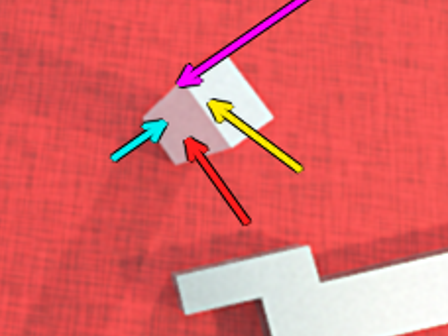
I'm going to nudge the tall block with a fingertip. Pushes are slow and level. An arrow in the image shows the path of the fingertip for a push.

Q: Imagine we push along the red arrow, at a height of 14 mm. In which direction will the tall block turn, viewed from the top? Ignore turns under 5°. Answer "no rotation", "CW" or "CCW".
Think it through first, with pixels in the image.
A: The push goes from (246, 221) to (188, 141).
In the image, it goes mostly up.
The center of mass is at (195, 117). Projected to the push's height, it's at (179, 127).
The push's line passes through the center of mass.
Pushing up, through the center of mass, slides it with almost no turn.
Answer: no rotation
